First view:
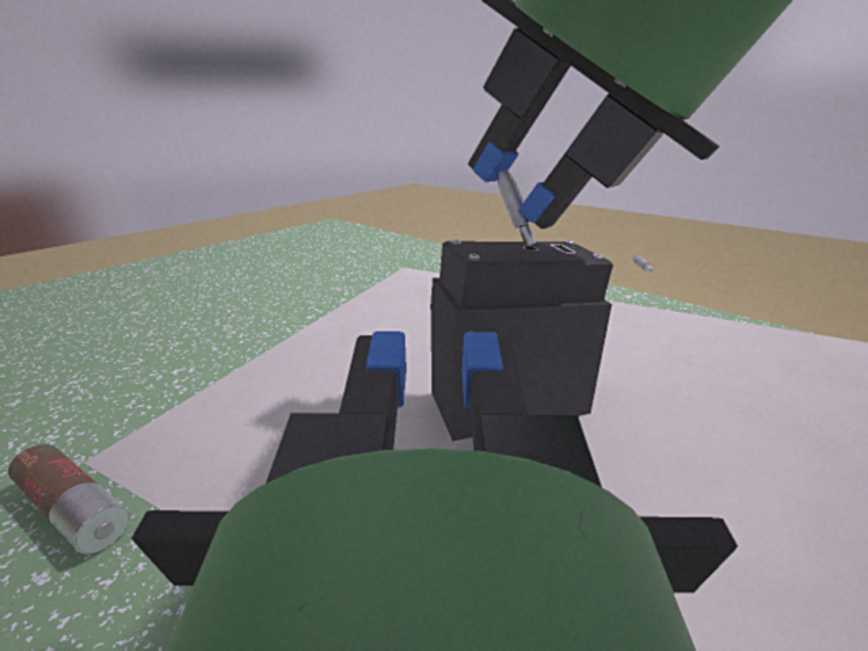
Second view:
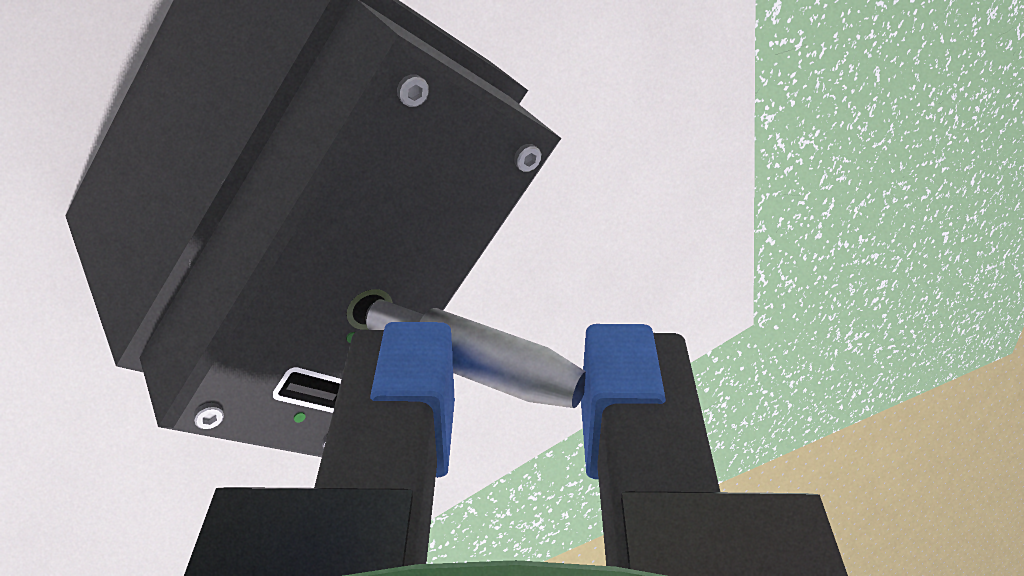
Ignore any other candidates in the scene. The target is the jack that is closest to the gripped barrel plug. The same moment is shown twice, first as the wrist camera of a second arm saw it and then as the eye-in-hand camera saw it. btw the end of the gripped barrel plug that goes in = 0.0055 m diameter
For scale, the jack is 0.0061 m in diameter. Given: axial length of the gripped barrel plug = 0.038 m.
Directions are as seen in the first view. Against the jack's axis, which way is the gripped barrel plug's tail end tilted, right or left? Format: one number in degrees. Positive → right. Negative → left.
-31.0
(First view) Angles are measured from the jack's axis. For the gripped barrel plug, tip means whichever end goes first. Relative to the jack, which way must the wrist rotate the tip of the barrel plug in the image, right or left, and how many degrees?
Left, 31.0 degrees
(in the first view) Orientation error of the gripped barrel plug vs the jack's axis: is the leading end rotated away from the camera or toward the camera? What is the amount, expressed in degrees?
13.4° toward
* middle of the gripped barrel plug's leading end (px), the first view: (531, 246)
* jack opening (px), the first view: (530, 248)
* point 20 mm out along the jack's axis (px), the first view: (538, 207)
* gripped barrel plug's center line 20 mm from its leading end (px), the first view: (516, 207)
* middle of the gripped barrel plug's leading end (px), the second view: (372, 313)
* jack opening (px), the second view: (369, 309)
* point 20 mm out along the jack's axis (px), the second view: (416, 382)
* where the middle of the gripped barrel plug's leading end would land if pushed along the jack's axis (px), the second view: (369, 309)
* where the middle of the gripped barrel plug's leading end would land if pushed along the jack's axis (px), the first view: (530, 248)
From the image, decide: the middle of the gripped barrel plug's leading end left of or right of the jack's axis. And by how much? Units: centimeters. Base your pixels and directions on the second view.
0.0 cm
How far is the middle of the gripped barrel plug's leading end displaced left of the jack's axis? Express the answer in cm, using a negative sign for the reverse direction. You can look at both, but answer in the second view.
0.0
